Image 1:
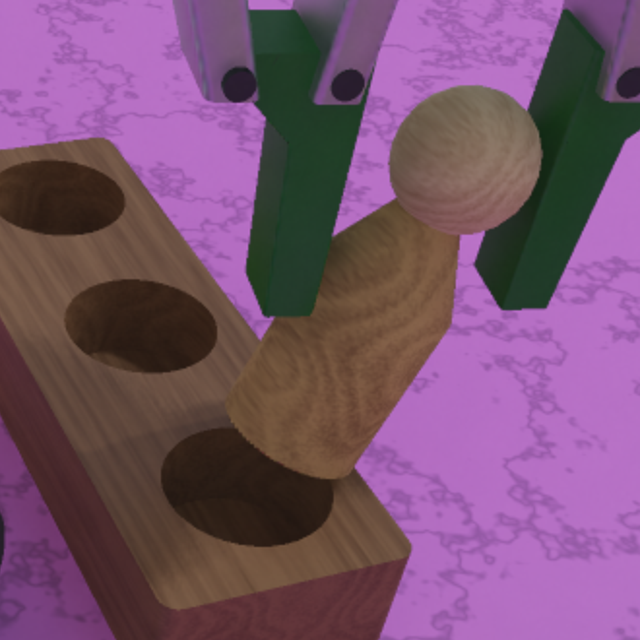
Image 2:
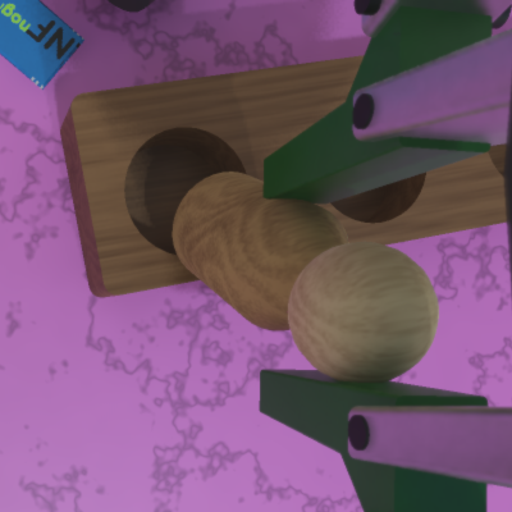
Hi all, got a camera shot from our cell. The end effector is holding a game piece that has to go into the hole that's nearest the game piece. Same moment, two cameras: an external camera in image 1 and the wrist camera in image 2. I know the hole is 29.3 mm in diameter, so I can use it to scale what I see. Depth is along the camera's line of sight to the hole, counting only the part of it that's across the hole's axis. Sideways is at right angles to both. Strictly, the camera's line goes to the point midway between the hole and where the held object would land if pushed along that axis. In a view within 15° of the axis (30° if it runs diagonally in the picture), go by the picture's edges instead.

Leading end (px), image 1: (287, 434)
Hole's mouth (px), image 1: (246, 484)
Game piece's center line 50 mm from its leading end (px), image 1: (452, 179)
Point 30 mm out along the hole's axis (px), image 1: (280, 343)
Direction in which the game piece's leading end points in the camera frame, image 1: [-0.39, 0.75, 0.54]
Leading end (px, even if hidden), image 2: (224, 226)
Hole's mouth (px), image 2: (188, 191)
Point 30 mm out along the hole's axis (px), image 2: (234, 164)
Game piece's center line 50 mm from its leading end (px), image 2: (349, 305)
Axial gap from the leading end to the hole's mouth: 4.5 mm
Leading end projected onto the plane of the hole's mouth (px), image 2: (217, 229)
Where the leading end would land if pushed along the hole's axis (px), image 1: (282, 454)
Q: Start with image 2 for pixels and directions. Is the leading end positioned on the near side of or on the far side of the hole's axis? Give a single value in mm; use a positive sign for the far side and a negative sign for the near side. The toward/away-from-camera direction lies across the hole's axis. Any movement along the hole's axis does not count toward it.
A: +2.7
